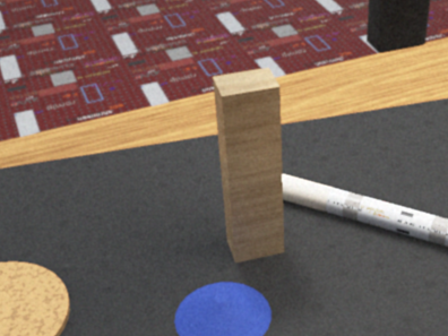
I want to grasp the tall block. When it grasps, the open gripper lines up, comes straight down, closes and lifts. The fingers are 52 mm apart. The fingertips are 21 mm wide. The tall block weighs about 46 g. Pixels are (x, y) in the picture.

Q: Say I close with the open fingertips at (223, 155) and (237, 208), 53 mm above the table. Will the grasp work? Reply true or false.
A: true
